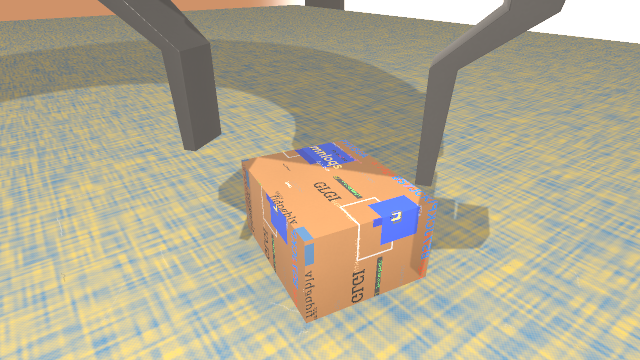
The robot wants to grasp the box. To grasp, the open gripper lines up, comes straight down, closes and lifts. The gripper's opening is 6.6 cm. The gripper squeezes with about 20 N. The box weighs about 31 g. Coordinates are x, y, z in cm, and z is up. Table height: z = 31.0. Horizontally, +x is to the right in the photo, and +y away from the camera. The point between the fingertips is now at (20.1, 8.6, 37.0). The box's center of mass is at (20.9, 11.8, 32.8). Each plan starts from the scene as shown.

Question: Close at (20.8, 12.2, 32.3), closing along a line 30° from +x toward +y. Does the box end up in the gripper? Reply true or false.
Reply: true

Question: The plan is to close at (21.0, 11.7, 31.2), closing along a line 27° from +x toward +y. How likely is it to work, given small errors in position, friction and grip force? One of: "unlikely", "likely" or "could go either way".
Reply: likely

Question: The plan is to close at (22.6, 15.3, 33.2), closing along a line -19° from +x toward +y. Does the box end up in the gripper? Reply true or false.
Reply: false

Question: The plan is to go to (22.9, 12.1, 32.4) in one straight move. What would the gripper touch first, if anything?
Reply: The box

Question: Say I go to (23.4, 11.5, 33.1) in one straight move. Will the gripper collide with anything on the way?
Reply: Yes

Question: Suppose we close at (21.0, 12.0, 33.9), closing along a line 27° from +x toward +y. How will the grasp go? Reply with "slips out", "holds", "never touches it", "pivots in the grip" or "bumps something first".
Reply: holds
